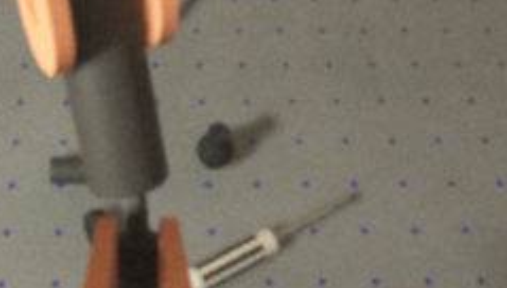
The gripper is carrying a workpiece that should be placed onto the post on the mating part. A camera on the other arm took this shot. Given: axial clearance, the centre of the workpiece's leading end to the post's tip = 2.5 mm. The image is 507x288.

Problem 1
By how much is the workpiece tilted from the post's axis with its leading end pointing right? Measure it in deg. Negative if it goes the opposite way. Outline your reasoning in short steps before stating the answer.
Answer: Leading end at (129, 180)
30 mm back along its center line: (94, 11)
If it were straight, that would be at (128, 10)
The difference has a component of 34.4 px left
At about 6.26 px/mm, that's 34.4 / 6.26 = 5.5 mm
Its tail end leans asin(5.5 / 30) = 11° that way, so its leading end points right
Answer: 11

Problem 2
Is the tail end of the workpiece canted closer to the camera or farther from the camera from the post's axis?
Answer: farther

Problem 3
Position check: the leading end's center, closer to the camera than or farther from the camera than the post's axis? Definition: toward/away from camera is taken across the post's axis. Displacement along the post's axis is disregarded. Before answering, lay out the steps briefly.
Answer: Leading end at (129, 180), post at (137, 185)
Gap along the axis ≈ 2.5 mm
Pushed straight on, it lands at (129, 193)
Its miss has a component of 8.1 px closer to the camera
Scale that way ≈ 2.69 px/mm
Offset = 8.1 / 2.69 = 3.0 mm
Answer: closer
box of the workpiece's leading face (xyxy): [88, 163, 169, 200]
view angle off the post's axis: 63°
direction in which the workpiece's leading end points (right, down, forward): [0.18, 0.95, 0.25]
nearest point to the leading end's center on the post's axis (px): (137, 172)
